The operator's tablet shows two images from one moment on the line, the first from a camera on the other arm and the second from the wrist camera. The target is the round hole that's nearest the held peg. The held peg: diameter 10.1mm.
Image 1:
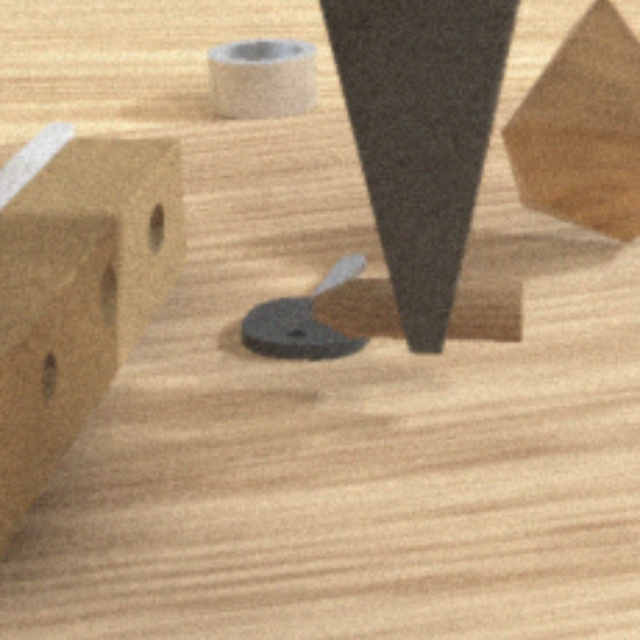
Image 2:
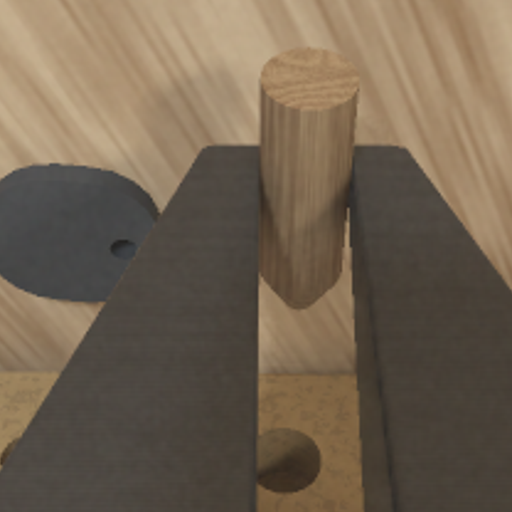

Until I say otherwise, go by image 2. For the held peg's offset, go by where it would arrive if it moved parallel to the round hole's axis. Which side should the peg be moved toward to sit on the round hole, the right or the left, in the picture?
left
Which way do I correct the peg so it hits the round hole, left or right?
left
